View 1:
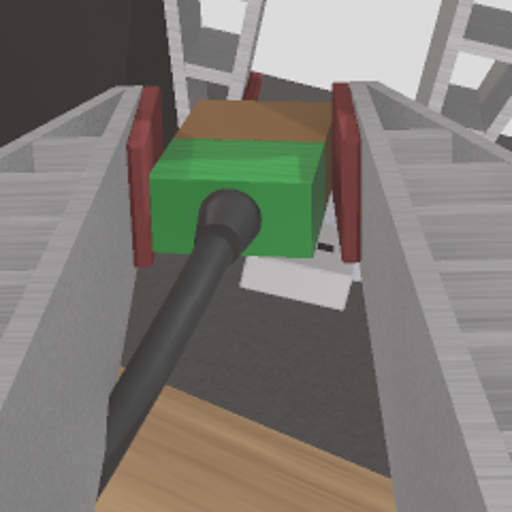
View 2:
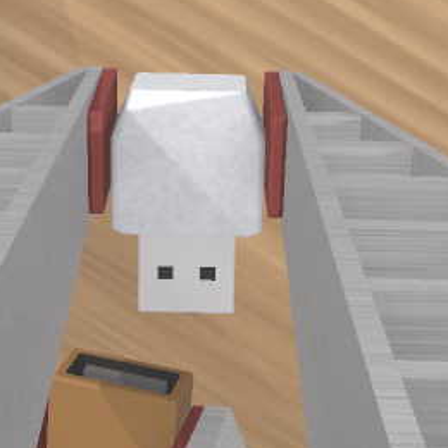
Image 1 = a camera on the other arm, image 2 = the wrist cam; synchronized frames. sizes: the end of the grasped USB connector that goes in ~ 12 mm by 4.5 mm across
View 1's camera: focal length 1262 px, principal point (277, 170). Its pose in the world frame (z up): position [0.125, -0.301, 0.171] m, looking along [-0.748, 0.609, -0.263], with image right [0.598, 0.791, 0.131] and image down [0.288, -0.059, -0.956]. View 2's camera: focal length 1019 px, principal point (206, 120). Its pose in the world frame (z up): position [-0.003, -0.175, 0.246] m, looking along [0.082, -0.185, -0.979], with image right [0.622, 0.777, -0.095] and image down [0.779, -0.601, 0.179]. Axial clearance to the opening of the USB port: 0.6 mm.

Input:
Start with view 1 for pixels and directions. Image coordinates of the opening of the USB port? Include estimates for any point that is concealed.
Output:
(268, 132)

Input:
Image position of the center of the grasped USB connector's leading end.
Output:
(295, 282)

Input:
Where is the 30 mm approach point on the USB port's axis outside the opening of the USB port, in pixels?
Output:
(302, 58)

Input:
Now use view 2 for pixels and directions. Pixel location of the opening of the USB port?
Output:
(123, 373)

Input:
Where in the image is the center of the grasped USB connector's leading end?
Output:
(186, 304)

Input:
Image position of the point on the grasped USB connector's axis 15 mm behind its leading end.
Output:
(188, 197)

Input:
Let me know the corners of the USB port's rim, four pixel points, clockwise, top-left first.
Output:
(79, 352), (181, 373), (169, 395), (64, 372)

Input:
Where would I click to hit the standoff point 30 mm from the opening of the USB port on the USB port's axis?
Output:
(141, 119)

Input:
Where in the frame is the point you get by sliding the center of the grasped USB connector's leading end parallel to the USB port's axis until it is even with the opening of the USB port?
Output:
(185, 309)

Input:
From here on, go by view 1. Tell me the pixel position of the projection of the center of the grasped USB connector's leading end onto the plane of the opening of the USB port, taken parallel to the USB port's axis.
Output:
(294, 285)

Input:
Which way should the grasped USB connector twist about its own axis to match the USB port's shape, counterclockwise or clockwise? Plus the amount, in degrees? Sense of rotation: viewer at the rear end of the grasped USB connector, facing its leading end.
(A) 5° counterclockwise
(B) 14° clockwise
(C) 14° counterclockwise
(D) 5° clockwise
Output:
B

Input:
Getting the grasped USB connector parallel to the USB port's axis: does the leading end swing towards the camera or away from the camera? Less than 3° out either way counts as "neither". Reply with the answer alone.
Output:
neither

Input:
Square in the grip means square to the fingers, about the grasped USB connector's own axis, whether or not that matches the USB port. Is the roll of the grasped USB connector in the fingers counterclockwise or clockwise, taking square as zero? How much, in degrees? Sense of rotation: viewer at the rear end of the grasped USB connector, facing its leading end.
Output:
0°

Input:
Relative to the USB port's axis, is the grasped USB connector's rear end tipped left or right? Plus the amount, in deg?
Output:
4° left

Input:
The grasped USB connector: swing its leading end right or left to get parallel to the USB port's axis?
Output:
Left

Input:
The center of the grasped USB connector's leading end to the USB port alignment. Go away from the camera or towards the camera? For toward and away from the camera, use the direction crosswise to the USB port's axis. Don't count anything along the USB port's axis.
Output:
Towards

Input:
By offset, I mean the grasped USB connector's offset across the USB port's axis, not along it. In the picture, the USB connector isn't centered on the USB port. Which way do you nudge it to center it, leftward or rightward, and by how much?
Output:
Leftward, 8.2 mm

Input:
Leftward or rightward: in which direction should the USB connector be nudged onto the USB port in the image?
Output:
Leftward

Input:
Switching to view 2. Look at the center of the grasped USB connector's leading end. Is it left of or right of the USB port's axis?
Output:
Right

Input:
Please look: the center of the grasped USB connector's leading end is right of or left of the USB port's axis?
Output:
Right

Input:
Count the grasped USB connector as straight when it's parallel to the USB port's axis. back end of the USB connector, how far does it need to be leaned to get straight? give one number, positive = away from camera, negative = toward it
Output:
+2°

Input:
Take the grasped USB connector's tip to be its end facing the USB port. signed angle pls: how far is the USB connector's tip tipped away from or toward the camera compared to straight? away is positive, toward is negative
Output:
+2°
